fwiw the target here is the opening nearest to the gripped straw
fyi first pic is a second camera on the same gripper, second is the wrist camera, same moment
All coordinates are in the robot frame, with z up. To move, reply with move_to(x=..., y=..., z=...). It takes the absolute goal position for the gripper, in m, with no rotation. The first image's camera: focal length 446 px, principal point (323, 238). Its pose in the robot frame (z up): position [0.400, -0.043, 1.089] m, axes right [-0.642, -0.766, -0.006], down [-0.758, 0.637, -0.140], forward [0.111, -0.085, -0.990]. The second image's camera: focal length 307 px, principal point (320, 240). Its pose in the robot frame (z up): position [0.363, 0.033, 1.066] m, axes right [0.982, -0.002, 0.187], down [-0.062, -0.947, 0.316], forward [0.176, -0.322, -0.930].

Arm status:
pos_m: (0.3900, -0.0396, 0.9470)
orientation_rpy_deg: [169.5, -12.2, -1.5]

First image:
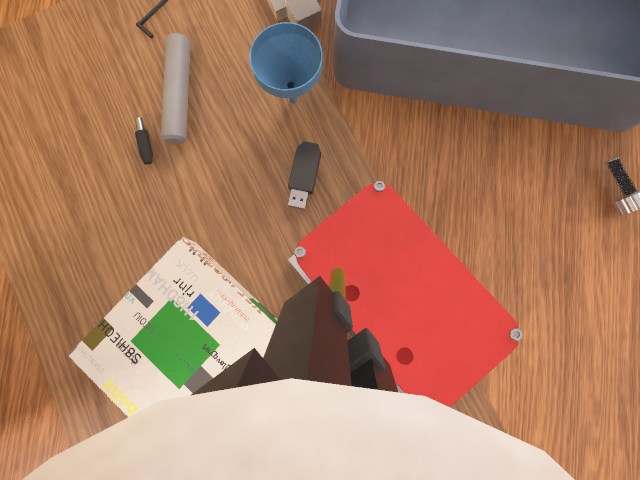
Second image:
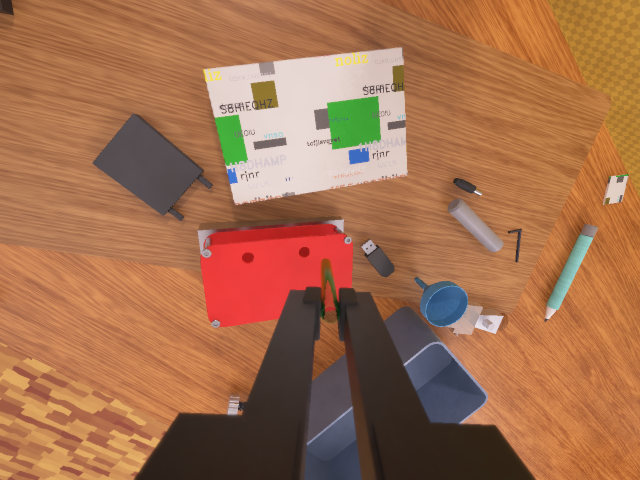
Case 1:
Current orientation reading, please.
[169.5, -12.2, -1.5]
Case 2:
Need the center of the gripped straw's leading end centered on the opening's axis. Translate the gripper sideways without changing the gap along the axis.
move_to(x=0.3805, y=-0.0406, z=0.9478)
